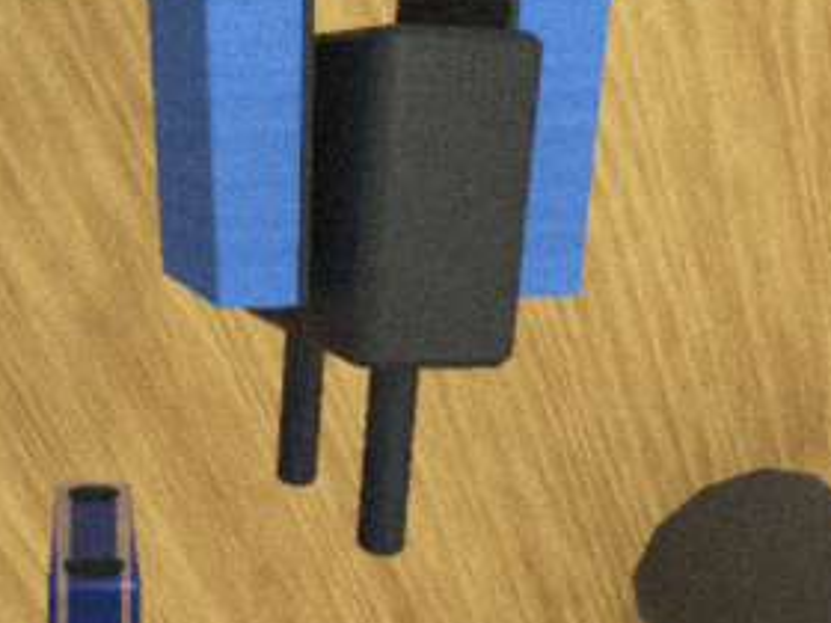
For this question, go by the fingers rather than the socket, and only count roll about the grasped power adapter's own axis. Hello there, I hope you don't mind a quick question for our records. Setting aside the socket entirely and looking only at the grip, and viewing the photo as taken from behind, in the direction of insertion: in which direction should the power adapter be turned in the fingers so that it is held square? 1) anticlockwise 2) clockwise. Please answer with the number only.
2
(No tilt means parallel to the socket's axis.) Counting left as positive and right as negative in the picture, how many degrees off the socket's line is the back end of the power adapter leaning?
-3°
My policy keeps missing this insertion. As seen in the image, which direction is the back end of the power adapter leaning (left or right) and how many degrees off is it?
Right, 3 degrees
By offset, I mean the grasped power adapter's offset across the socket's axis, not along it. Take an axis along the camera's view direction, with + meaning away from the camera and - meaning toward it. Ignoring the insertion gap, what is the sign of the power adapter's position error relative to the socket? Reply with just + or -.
+
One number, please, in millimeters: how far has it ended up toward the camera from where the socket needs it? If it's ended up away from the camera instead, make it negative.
-5 mm
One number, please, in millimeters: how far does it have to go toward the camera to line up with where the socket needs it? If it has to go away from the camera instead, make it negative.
+5 mm
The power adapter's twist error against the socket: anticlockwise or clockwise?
The twist error is anticlockwise.
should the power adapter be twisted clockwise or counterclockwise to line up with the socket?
clockwise
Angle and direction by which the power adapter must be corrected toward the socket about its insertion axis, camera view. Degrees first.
13° clockwise
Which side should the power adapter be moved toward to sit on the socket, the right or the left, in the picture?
left
